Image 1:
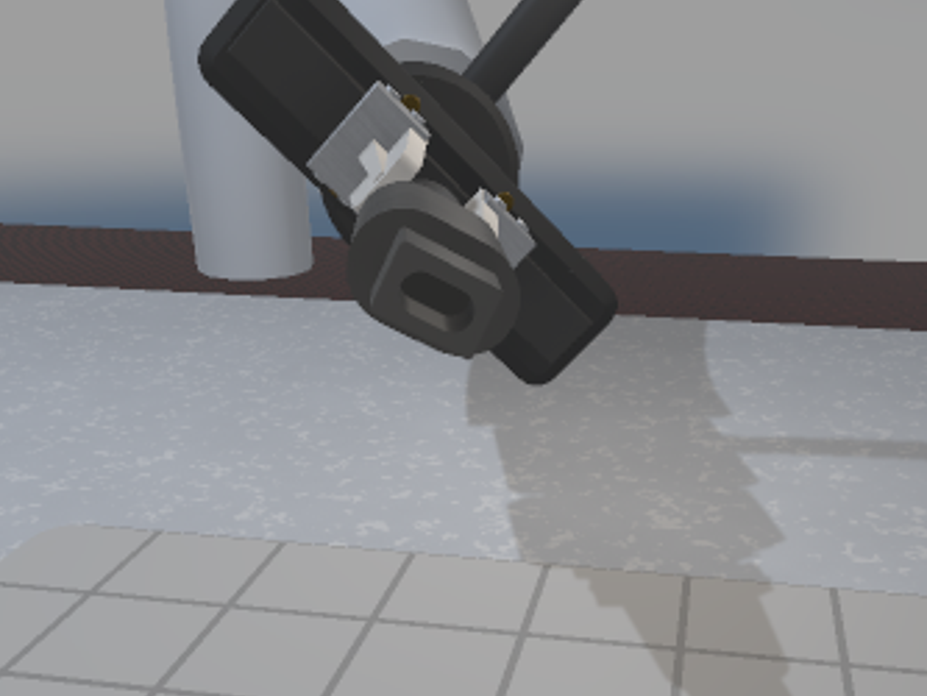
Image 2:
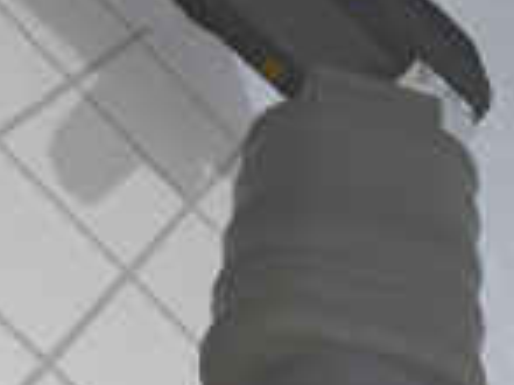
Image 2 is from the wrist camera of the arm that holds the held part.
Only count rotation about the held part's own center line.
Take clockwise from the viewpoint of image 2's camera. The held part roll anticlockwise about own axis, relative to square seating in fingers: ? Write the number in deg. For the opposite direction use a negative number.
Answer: -17
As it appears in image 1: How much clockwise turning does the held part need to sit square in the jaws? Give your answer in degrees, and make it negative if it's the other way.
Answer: +17
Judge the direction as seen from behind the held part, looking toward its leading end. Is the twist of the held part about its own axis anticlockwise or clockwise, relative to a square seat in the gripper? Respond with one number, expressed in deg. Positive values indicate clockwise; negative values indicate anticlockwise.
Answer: +17
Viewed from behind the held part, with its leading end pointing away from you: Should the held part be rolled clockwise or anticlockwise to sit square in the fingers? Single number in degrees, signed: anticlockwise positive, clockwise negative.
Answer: +17
